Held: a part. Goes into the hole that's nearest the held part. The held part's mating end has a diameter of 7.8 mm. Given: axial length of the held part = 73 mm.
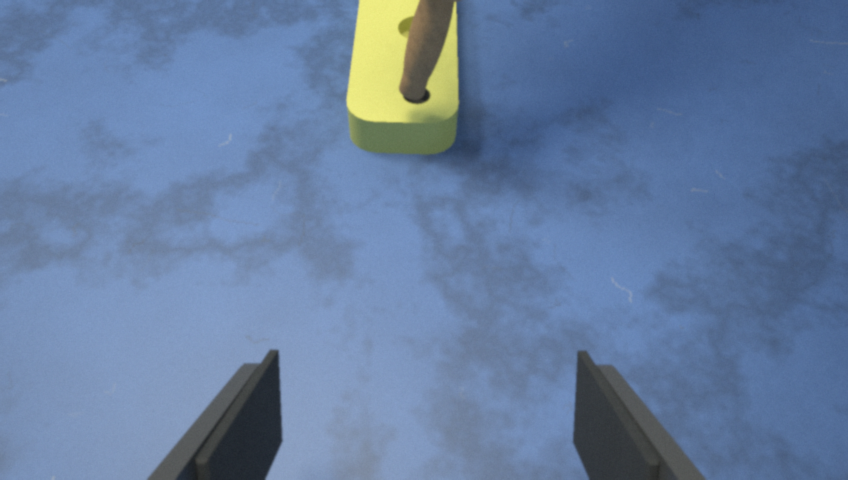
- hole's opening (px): (416, 94)
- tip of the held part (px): (411, 91)
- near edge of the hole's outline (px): (416, 103)
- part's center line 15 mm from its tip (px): (423, 48)
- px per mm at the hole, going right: 3.1
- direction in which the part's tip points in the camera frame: [-0.26, 0.64, 0.72]
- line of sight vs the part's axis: 55°

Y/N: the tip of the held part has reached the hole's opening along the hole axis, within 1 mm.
no
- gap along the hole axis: 10 mm
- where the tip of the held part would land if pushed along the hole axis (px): (410, 116)

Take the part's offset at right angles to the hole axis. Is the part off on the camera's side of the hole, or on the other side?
the camera's side

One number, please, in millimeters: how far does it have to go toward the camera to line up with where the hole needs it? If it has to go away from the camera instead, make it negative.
-10 mm

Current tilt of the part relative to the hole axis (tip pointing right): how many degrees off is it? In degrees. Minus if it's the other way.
-13

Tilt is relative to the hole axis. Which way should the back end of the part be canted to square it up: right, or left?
It should be canted left.

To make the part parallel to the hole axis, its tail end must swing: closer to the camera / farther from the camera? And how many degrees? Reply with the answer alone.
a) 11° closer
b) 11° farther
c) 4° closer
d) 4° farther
c

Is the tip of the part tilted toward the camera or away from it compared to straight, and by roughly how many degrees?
Toward the camera, 4°
